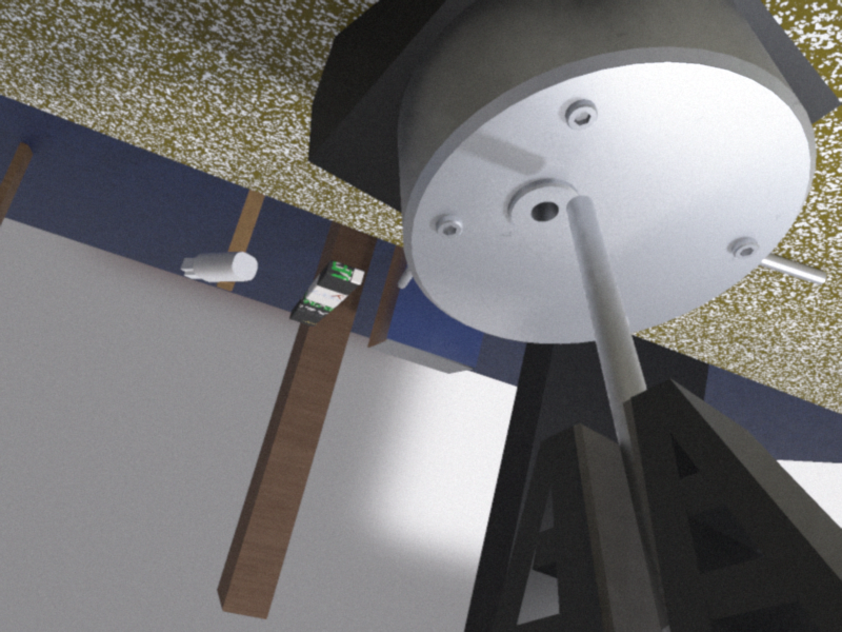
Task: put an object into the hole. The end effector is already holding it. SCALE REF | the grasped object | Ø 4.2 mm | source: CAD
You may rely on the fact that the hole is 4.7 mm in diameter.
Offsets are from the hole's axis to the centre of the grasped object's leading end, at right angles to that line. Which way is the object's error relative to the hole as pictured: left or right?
Right
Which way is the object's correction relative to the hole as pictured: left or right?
Left
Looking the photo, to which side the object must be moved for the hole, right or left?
Left
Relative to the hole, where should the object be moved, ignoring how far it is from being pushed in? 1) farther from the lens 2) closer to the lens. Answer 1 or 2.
1
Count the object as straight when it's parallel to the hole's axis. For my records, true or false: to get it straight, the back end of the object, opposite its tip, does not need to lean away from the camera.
False
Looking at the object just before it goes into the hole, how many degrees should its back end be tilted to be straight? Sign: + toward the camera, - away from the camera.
-11°
